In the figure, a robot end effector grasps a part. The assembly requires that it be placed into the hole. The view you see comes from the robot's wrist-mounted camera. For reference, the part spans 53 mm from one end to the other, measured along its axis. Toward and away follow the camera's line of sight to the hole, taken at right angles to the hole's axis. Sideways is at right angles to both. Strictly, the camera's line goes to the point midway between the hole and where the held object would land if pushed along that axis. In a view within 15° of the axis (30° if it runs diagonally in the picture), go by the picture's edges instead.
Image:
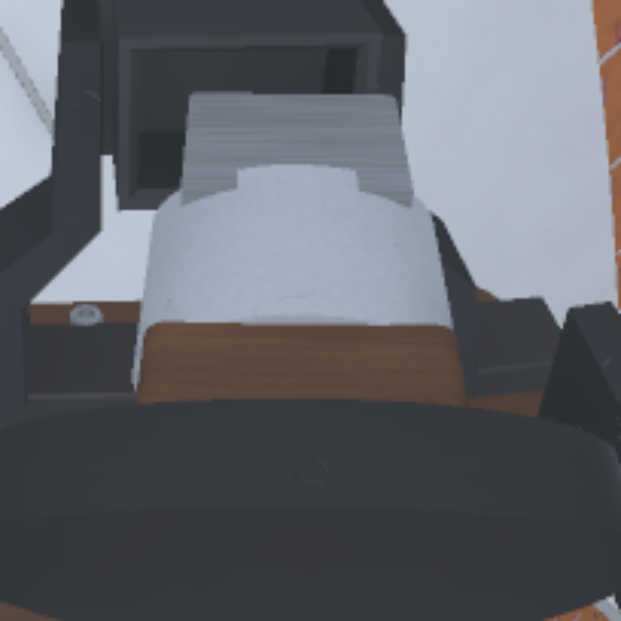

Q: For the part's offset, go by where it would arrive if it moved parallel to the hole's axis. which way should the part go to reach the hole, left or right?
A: left

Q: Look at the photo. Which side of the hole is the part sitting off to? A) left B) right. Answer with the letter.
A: B

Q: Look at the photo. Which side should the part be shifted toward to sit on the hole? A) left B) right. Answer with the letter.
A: A

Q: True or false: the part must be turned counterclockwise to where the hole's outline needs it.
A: False

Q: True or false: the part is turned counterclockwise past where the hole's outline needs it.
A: True

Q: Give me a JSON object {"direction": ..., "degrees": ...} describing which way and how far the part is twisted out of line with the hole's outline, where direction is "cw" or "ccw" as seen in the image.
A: {"direction": "ccw", "degrees": 2.8}

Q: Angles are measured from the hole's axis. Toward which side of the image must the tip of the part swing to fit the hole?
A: Left

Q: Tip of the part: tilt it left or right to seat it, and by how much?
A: Left by 10.5°

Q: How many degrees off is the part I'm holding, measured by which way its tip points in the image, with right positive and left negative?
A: 10.5°

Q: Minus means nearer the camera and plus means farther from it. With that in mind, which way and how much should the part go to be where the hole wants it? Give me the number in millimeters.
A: -3 mm

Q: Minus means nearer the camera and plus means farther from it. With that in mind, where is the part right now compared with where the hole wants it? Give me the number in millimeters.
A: +3 mm

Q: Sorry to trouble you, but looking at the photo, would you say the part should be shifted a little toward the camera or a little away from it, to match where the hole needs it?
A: toward

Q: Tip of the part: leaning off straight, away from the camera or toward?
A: Toward
